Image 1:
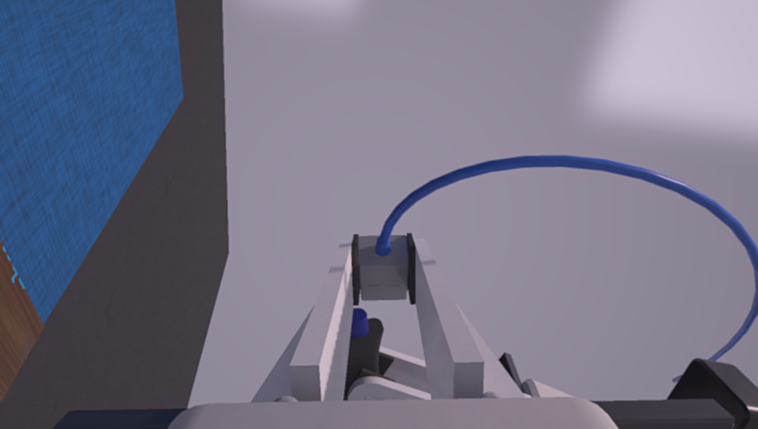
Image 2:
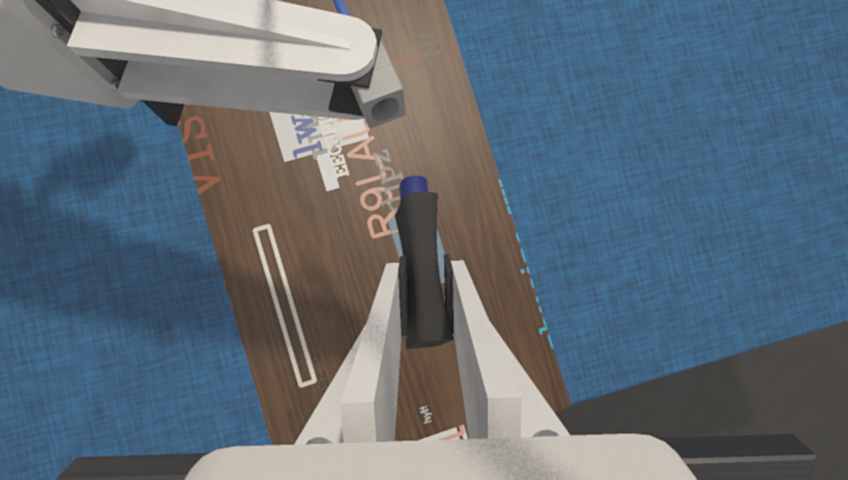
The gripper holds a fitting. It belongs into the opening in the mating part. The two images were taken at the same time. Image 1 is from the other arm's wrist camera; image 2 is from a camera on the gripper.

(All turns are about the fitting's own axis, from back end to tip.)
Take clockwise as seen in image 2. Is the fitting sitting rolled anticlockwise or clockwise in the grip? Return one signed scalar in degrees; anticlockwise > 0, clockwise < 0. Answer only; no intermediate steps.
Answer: -13
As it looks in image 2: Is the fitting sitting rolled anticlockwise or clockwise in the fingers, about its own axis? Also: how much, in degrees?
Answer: Clockwise, 13°
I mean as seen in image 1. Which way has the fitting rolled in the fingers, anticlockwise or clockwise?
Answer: Anticlockwise
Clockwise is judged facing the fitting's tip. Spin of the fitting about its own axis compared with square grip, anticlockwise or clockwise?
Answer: Anticlockwise
